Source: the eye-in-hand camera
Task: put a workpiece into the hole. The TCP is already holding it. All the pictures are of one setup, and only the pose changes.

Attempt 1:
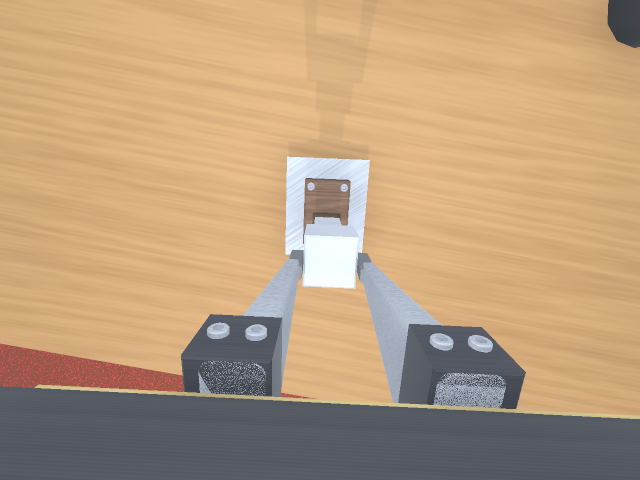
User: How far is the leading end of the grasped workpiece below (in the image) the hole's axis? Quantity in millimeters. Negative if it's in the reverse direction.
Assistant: 0

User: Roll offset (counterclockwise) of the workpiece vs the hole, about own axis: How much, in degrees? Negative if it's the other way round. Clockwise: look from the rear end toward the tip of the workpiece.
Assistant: 0

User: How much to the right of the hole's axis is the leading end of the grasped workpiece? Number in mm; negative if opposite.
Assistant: 0
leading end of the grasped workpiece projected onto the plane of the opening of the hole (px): (326, 222)
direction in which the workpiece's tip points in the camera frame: [0.02, -0.27, 0.96]

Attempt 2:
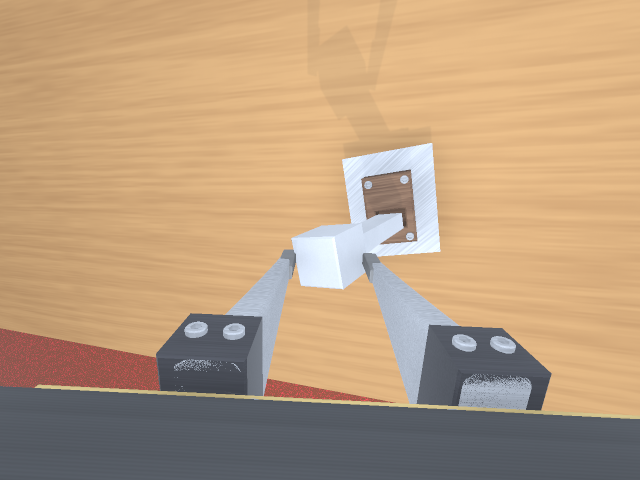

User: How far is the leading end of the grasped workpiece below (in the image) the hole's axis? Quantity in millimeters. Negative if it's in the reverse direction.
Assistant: -1

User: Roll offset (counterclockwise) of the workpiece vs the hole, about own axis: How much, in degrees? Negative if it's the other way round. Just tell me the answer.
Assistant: 1

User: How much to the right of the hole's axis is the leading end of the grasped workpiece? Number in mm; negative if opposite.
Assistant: 0
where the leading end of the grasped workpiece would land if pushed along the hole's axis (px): (391, 218)
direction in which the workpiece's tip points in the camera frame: [0.58, -0.28, 0.77]

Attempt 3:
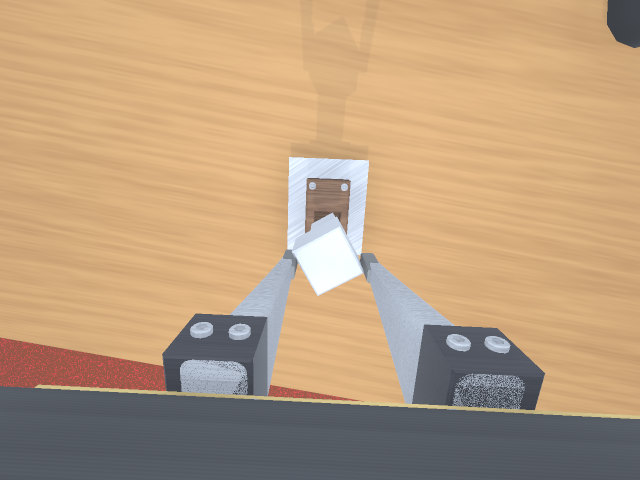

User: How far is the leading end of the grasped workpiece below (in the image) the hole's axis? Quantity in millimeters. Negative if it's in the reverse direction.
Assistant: 0

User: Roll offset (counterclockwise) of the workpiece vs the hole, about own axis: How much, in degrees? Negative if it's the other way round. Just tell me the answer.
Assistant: 31

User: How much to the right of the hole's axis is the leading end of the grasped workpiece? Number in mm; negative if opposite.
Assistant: -2
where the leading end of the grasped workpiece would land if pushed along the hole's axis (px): (325, 220)
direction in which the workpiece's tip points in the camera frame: [0.02, -0.27, 0.96]

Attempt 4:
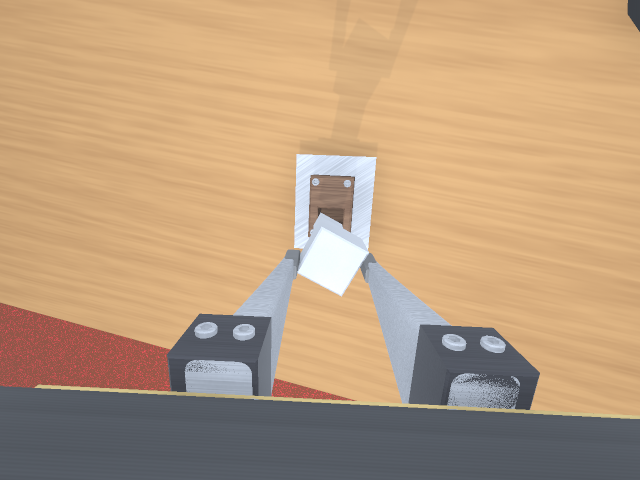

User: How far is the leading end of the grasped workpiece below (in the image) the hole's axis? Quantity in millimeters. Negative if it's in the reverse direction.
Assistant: 3

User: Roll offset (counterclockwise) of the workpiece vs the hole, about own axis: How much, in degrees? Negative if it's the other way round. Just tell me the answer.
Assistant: -27

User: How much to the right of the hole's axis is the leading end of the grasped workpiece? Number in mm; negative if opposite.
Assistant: 0
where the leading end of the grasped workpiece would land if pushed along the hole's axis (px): (330, 220)
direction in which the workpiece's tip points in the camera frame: [0.02, -0.27, 0.96]

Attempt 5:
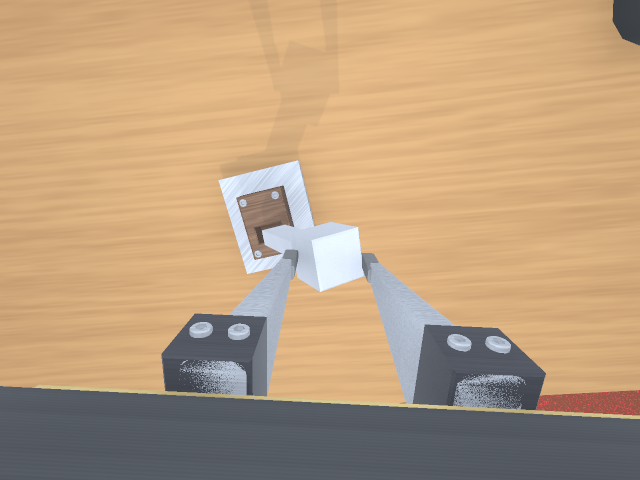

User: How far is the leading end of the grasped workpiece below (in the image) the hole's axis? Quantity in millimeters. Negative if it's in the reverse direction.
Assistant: -2

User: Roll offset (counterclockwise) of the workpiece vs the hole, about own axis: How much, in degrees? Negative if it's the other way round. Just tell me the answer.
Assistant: -4

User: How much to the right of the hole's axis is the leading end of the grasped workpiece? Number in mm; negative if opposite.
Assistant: 6
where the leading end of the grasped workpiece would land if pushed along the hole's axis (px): (276, 231)
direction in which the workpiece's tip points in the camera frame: [-0.44, -0.16, 0.88]

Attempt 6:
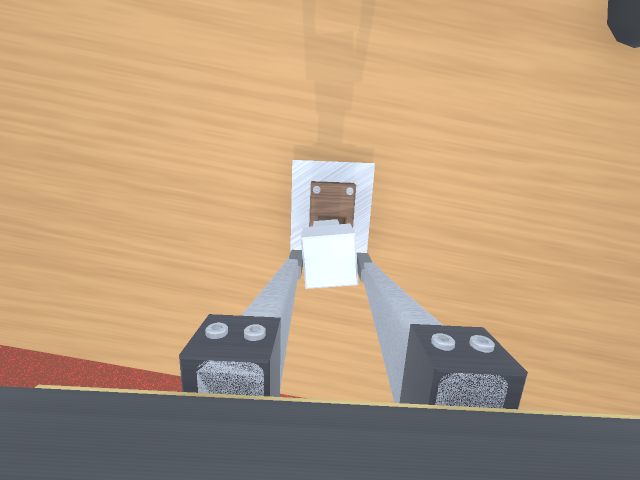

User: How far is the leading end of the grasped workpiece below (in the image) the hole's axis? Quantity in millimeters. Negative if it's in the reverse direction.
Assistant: 0

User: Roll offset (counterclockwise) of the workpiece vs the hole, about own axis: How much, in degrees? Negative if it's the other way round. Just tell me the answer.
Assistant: 7

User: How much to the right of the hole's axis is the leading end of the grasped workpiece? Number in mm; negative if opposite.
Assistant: -5
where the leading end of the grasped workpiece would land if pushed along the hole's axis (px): (325, 224)
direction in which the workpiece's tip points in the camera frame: [0.02, -0.24, 0.97]

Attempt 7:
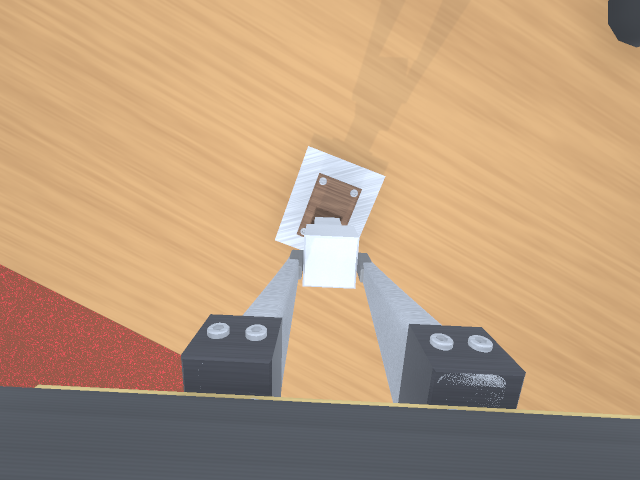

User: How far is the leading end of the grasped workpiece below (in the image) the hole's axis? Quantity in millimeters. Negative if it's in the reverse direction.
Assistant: 2

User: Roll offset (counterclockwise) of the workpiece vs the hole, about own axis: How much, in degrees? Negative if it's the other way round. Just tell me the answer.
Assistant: 18

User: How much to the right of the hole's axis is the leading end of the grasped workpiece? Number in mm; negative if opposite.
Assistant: 0
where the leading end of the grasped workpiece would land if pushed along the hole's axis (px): (326, 223)
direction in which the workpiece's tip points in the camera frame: [0.02, -0.27, 0.96]

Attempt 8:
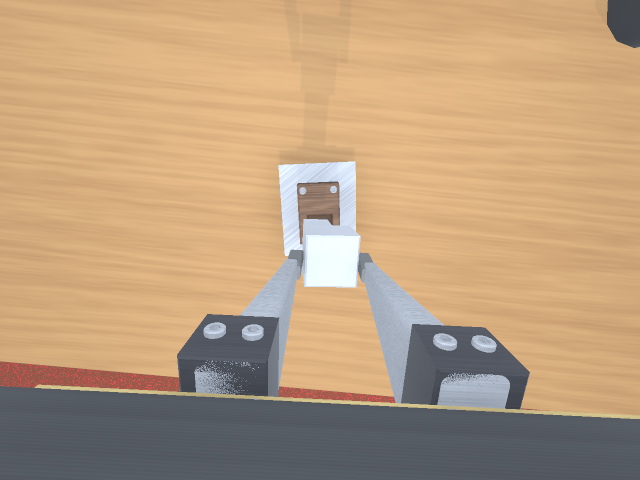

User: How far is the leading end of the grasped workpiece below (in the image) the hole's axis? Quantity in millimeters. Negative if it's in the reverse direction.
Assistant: -3

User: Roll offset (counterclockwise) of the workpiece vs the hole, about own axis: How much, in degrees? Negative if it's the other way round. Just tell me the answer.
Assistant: -5

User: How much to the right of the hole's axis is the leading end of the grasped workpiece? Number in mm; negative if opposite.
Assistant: -5
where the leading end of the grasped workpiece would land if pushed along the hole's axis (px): (315, 219)
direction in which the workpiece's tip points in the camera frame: [-0.08, -0.25, 0.97]
